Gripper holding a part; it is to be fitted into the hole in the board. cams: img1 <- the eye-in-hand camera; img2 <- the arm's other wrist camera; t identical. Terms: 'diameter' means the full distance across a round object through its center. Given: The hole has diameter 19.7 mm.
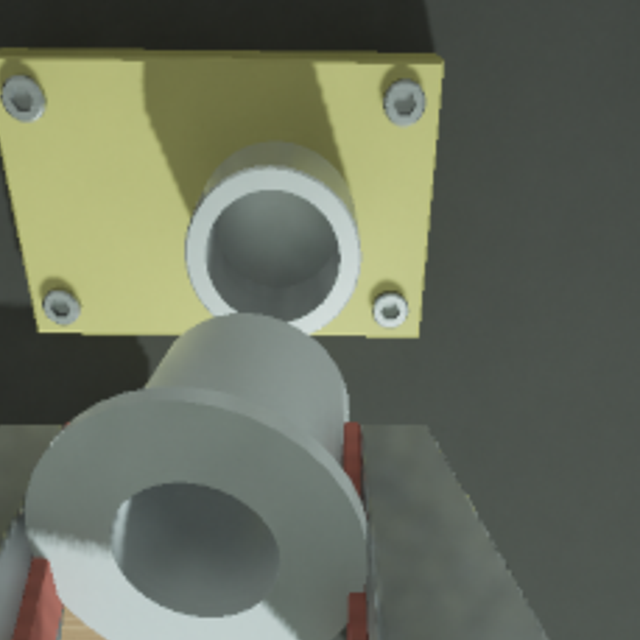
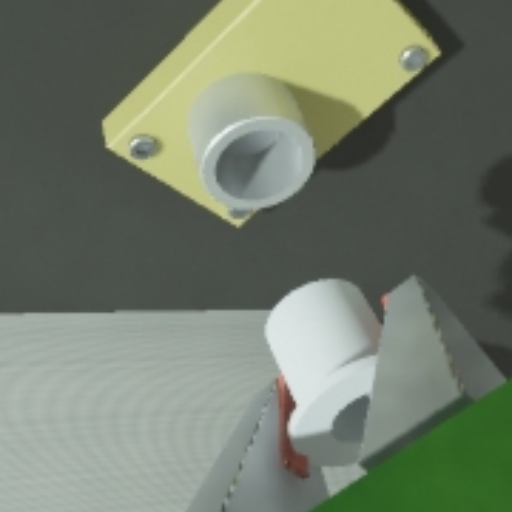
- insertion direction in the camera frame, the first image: [0.00, -0.57, 0.82]
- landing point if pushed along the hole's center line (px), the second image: (260, 166)
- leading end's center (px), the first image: (252, 405)
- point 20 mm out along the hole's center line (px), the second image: (282, 229)
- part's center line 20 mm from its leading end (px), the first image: (205, 526)
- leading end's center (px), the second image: (315, 318)
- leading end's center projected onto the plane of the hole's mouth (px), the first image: (272, 259)
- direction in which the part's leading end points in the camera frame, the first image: [0.12, -0.57, 0.82]
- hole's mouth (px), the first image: (272, 259)
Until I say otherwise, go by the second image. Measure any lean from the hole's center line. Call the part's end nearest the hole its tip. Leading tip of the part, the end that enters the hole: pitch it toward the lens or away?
Toward the lens
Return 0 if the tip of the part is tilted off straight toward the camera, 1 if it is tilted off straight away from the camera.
1
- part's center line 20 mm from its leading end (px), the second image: (359, 401)
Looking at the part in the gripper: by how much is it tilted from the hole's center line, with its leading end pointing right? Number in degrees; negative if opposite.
-6
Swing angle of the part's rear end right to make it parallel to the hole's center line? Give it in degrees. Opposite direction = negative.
-6
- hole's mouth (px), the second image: (259, 166)
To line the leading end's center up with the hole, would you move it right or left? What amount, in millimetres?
left, 0.1 mm
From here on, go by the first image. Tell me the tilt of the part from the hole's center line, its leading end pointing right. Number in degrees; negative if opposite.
7
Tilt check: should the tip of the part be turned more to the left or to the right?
left
